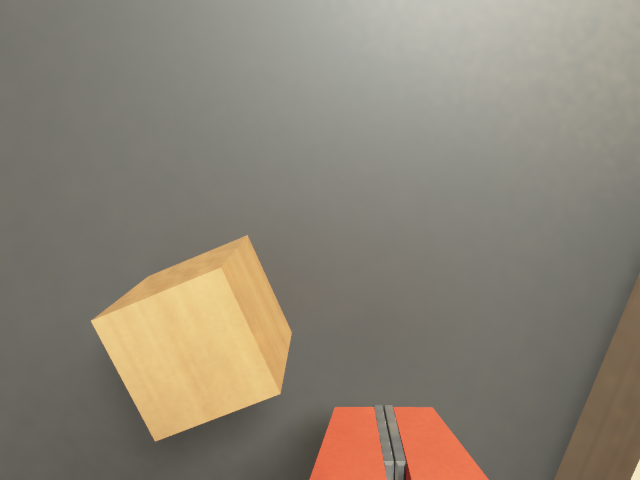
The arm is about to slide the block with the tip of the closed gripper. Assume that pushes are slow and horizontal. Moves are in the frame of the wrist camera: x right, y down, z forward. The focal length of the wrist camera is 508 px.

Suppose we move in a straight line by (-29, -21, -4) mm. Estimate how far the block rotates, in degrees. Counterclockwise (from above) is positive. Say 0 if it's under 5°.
32

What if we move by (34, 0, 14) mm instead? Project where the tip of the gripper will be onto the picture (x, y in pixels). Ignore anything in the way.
(533, 404)
